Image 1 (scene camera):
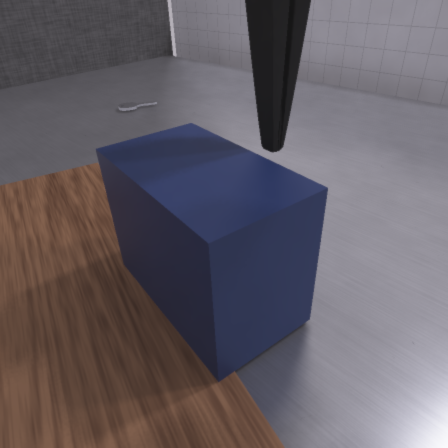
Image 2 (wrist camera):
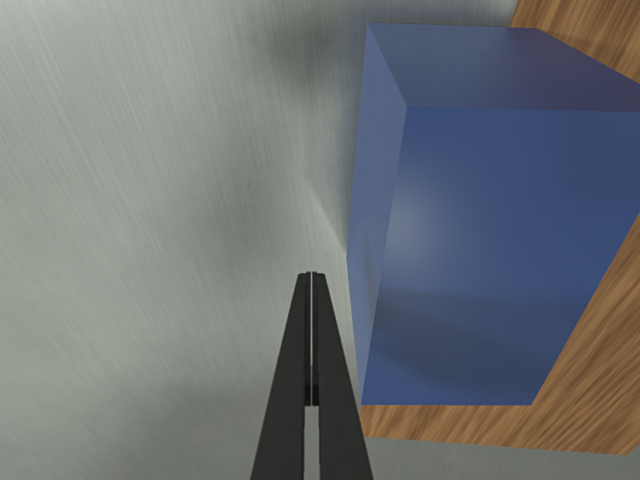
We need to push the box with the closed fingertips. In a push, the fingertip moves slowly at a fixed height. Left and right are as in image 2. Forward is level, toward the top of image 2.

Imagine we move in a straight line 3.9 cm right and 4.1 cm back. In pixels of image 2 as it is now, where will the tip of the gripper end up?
(421, 367)

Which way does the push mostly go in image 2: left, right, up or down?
right

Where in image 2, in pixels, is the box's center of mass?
(449, 215)

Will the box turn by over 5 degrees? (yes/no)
yes

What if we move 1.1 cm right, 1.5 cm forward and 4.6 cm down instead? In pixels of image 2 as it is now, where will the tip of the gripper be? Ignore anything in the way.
(341, 164)

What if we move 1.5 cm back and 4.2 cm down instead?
(311, 238)

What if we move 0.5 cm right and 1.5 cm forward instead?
(328, 243)

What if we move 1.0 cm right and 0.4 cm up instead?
(345, 290)
